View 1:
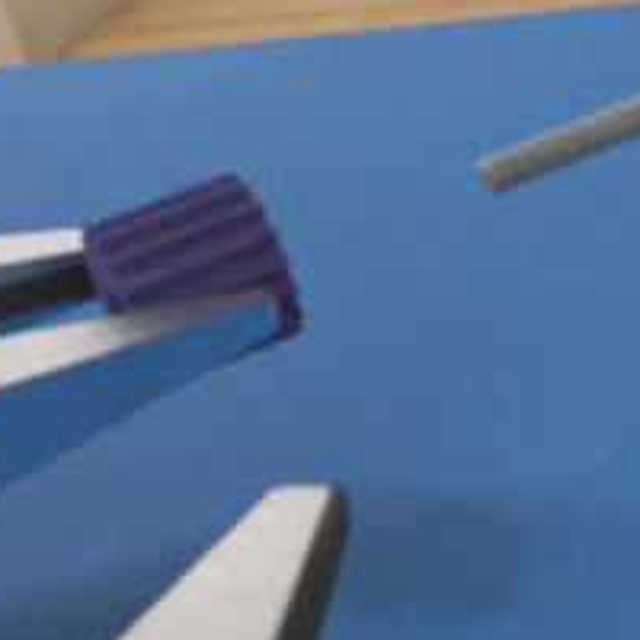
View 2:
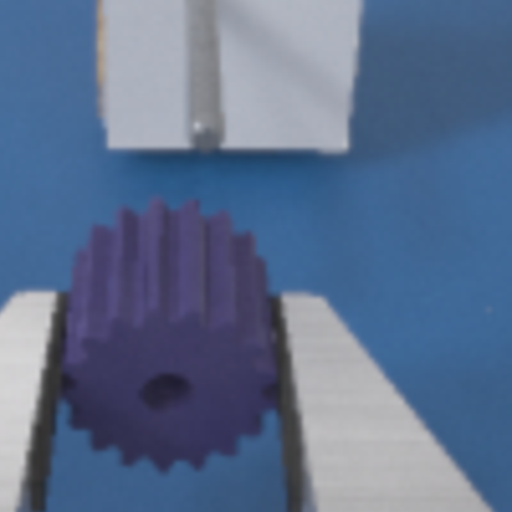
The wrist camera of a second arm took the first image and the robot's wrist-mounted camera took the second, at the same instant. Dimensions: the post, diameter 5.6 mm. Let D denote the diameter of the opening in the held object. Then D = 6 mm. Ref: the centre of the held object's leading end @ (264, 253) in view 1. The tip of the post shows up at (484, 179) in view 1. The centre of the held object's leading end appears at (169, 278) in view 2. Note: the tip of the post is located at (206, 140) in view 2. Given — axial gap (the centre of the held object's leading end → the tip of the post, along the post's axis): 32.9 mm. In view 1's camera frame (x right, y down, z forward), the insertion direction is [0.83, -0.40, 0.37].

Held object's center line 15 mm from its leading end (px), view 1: (163, 293)
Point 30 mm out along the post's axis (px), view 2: (211, 262)
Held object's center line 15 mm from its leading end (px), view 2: (168, 356)
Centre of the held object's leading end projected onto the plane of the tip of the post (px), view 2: (169, 142)
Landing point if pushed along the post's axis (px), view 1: (468, 172)

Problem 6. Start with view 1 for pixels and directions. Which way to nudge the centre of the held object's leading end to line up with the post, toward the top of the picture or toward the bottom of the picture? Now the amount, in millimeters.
1.7 mm down

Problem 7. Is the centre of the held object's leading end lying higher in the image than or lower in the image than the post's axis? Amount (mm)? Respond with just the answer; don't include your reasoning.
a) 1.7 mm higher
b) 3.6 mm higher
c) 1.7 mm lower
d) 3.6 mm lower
a

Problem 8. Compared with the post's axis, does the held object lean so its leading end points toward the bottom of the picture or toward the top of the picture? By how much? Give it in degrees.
0°

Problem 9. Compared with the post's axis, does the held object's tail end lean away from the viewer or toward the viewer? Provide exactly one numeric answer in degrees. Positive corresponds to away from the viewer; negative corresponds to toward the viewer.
0

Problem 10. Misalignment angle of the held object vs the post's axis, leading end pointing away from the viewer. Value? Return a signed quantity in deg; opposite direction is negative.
0

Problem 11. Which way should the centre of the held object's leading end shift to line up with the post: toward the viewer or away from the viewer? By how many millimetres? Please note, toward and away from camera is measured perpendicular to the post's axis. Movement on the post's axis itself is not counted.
5.1 mm toward

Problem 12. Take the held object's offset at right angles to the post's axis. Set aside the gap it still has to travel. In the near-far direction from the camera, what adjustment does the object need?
Move it nearer the camera.

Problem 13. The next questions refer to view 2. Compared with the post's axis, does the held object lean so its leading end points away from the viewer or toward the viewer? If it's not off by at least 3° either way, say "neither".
neither
